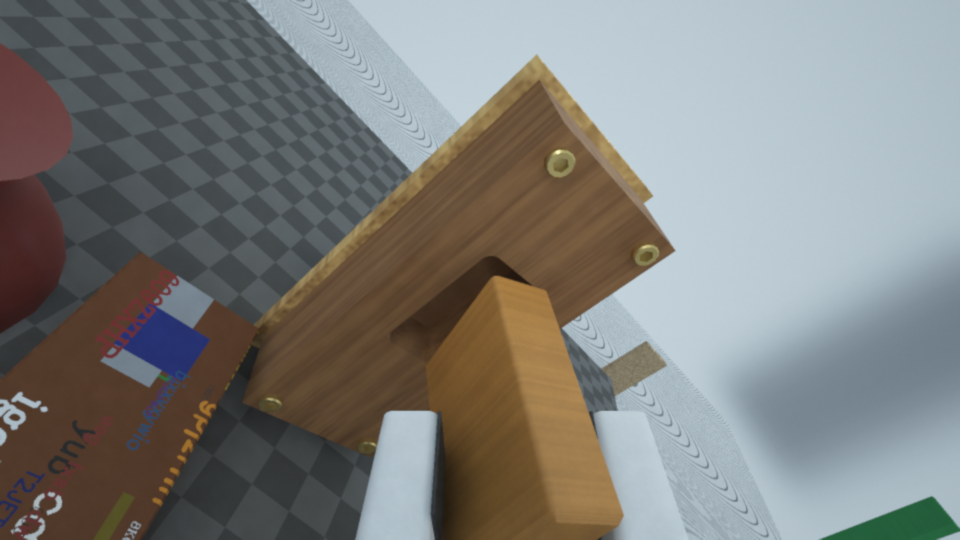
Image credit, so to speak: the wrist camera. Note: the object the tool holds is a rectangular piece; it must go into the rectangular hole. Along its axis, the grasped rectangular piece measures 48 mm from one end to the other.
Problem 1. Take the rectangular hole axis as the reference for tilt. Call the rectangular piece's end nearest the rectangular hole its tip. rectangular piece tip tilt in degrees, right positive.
-3

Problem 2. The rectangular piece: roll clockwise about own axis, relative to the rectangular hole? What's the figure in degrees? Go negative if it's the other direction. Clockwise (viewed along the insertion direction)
-18

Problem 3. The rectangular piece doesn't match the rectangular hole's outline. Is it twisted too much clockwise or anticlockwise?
anticlockwise

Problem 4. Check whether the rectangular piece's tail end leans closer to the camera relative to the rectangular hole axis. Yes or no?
no

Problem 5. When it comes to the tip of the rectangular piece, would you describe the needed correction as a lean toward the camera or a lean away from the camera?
Away

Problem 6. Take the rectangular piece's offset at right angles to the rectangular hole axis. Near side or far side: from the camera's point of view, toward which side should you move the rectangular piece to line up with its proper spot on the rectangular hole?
Far side

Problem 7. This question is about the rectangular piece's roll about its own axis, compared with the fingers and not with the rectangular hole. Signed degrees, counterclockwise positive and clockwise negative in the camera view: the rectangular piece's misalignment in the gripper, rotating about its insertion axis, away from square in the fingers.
-29°

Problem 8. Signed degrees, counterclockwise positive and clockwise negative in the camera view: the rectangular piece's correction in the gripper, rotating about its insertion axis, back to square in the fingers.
29°

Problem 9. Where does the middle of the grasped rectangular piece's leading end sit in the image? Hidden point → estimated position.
[482, 327]

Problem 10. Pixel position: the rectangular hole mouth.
[460, 314]

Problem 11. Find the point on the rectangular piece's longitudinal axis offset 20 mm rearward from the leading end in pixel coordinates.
[498, 405]

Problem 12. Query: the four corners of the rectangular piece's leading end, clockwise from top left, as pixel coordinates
[494, 275], [540, 289], [472, 370], [430, 361]

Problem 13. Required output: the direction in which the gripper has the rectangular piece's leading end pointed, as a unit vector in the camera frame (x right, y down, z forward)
[-0.15, -0.69, 0.71]

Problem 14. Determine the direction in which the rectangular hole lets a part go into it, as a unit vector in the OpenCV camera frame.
[-0.10, -0.62, 0.78]

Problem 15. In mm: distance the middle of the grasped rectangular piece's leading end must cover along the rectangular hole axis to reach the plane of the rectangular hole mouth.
8 mm

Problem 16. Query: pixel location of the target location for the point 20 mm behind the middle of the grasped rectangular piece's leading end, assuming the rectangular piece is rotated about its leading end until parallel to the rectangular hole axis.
[492, 400]

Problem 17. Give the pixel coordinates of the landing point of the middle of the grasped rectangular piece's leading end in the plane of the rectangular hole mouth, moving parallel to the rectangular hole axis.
[478, 302]
